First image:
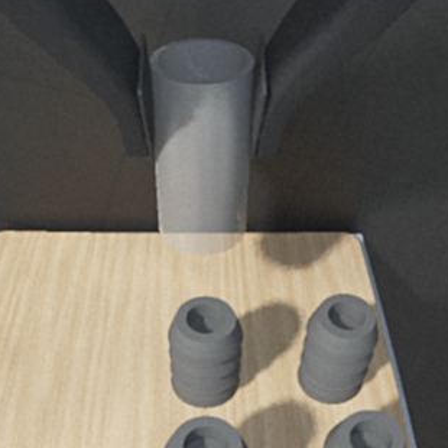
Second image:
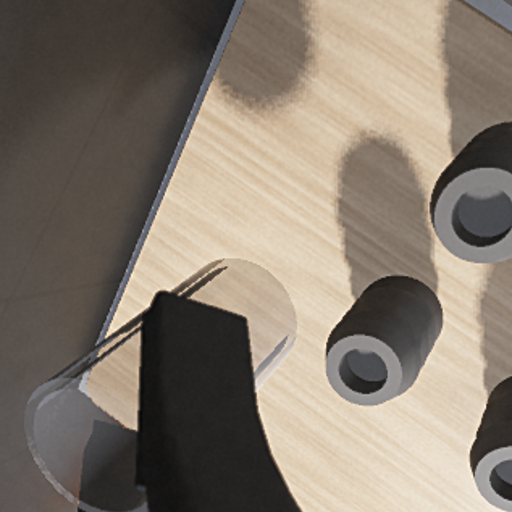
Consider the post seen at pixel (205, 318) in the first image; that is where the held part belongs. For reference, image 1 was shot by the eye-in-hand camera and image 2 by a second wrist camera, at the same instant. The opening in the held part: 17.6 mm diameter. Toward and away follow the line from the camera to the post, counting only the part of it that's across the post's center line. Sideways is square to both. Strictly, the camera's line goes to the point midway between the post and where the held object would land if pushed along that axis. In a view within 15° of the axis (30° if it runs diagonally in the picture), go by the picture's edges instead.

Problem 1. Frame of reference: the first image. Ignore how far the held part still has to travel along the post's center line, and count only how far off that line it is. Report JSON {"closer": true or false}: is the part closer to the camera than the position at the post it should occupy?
{"closer": false}

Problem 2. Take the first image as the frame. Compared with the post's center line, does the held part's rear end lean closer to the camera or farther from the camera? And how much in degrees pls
0°
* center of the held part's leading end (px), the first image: (202, 226)
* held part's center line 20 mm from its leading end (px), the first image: (202, 157)
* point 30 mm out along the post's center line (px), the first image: (205, 215)
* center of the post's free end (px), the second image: (362, 371)
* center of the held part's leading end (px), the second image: (239, 317)
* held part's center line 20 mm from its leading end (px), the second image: (183, 369)
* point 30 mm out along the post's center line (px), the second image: (301, 463)
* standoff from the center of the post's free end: 8 mm
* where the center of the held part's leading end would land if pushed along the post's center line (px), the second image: (258, 300)
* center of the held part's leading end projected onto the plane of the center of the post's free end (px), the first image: (202, 249)
